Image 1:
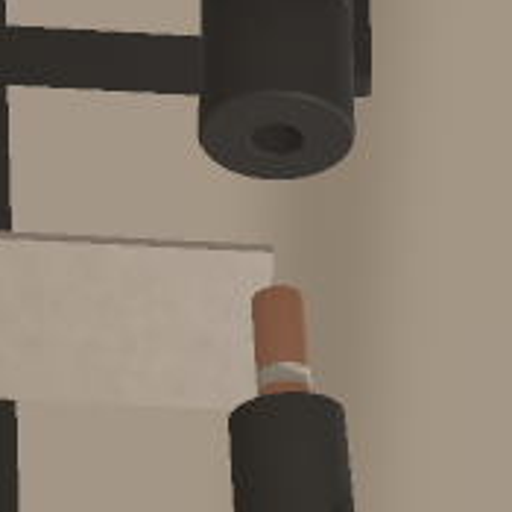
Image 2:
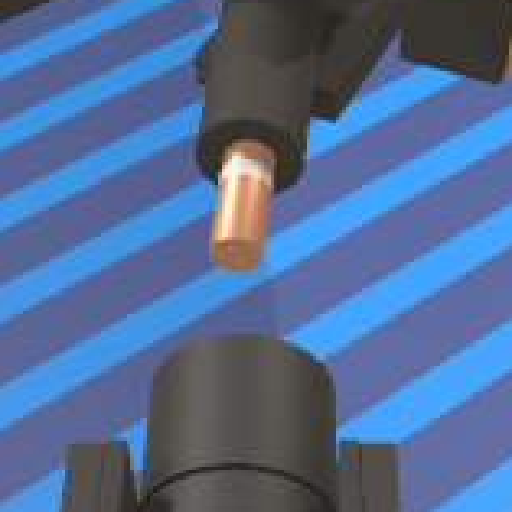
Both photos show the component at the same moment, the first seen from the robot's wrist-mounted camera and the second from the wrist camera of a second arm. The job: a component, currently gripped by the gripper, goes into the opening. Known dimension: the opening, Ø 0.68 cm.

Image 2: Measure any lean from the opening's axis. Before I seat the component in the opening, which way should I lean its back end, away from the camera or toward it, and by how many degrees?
Away from the camera, by 4.6 degrees.
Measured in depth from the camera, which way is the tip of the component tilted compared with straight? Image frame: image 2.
Away from the camera
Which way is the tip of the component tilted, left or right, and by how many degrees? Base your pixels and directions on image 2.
Left, 4.2 degrees
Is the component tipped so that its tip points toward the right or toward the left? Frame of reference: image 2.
Its tip points toward the left.
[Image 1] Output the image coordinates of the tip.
(277, 298)
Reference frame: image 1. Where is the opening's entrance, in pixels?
(276, 140)
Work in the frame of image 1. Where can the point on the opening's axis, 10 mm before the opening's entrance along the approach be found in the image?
(276, 211)
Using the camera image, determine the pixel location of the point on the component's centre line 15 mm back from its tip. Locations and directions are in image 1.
(286, 411)
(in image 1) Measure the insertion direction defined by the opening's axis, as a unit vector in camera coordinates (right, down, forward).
[-0.01, -0.95, 0.31]
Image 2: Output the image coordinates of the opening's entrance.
(243, 392)
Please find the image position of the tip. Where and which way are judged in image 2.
(235, 255)
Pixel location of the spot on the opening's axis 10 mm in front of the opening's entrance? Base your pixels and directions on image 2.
(246, 323)
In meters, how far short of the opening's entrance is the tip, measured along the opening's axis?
0.021 m
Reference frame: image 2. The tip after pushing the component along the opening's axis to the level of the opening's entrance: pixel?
(228, 392)
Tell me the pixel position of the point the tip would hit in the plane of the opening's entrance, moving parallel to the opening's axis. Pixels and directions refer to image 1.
(277, 147)
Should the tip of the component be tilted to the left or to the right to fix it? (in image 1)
The tip should be tilted to the right.
